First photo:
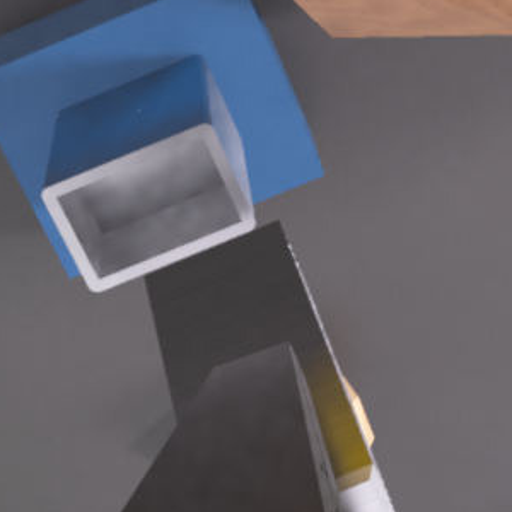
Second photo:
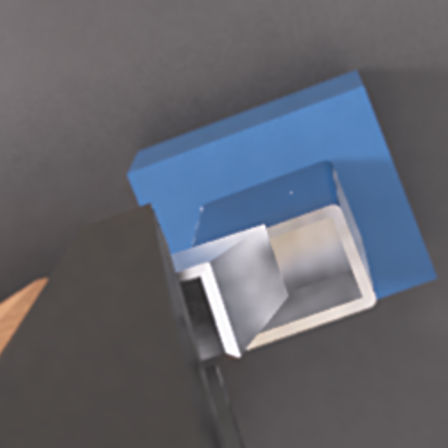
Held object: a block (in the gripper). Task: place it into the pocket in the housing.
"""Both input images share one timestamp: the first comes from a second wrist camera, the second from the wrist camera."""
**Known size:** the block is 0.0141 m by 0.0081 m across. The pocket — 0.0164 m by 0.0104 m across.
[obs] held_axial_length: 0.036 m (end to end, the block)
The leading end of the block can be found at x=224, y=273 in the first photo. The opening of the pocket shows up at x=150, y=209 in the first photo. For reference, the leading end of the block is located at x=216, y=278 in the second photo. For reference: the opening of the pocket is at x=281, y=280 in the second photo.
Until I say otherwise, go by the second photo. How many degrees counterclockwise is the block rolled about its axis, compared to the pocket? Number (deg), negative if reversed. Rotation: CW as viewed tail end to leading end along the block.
-1
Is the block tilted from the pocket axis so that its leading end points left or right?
right
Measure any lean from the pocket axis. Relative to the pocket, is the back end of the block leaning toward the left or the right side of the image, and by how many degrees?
Toward the left side, 8 degrees
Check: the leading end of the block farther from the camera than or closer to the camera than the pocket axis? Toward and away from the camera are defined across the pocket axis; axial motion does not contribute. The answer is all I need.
closer
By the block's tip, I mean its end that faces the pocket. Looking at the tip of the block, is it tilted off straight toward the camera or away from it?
Away
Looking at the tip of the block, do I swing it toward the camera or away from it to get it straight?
Toward
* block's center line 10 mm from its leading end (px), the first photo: x=243, y=335
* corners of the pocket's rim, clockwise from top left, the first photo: x=55, y=197, x=203, y=136, x=242, y=221, x=98, y=280
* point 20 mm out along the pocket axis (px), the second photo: x=282, y=340
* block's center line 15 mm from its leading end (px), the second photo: x=190, y=298
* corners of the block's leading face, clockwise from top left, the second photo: x=154, y=266, x=261, y=232, x=280, y=290, x=173, y=323
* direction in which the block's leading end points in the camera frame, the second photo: [0.22, 0.04, 0.98]
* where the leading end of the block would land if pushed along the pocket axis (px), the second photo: x=220, y=253
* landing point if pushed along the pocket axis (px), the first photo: x=219, y=233
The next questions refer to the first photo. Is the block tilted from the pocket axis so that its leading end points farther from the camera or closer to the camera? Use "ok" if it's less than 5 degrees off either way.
closer
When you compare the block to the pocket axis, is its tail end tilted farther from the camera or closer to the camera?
farther
